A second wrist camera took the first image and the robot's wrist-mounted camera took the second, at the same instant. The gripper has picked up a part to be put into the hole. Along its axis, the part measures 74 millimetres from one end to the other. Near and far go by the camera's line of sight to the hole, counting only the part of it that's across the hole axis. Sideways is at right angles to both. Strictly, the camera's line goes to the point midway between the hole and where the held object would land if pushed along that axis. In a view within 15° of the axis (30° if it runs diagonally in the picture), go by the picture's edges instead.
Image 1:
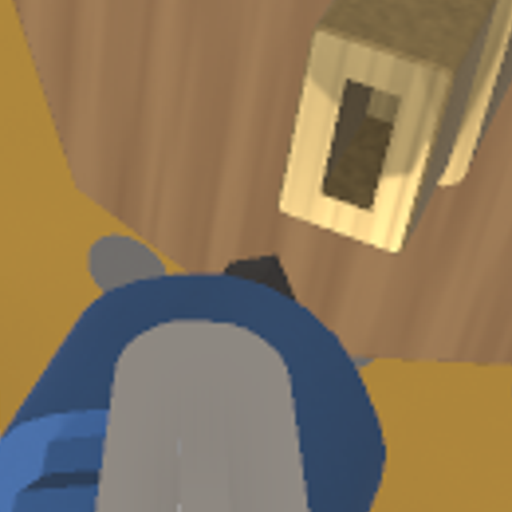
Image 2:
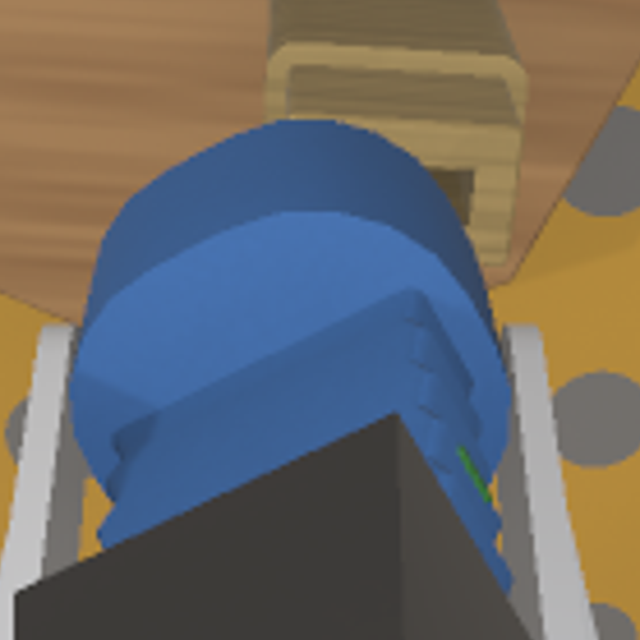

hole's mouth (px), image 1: (358,147)
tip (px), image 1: (278,310)
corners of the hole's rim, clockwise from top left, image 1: (345,78), (401,97), (371,212), (319,193)
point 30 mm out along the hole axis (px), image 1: (240,348)
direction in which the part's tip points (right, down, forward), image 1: [0.35, -0.70, 0.62]
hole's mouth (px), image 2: (400,192)
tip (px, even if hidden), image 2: (288,227)
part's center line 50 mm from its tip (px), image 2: (293,571)
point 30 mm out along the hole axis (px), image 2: (420,333)
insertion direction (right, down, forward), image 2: [0.00, -0.47, 0.88]
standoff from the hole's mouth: 1.34 cm
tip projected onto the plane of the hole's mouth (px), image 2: (289,172)
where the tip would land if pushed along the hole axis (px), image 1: (326,227)

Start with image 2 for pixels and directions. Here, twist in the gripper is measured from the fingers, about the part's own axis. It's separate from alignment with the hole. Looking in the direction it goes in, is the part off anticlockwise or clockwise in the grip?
anticlockwise

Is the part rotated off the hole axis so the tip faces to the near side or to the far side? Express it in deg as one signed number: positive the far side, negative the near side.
-2

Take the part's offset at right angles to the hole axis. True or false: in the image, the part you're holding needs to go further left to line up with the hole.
False

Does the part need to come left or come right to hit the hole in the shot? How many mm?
Right, 9.7 mm

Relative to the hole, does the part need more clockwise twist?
Yes.

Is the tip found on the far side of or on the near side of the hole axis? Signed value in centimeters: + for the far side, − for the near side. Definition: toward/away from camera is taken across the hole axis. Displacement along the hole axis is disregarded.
-0.26

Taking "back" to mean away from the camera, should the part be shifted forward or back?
back

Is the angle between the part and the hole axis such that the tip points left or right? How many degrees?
0°

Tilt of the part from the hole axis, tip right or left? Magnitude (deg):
0°

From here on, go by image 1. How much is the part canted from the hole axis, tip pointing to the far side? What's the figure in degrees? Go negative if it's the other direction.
1
